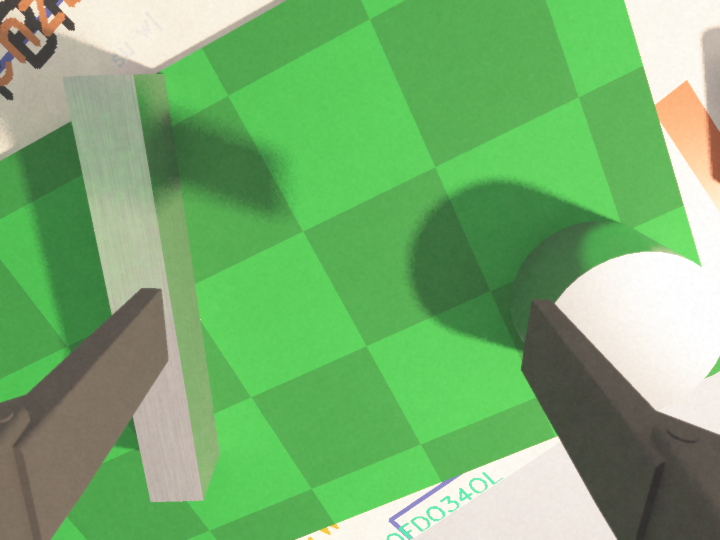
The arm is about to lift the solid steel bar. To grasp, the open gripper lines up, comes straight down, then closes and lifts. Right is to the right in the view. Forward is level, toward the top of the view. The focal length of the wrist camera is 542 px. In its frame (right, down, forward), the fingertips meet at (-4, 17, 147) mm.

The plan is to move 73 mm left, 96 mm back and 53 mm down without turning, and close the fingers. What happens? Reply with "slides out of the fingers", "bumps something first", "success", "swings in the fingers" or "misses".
swings in the fingers
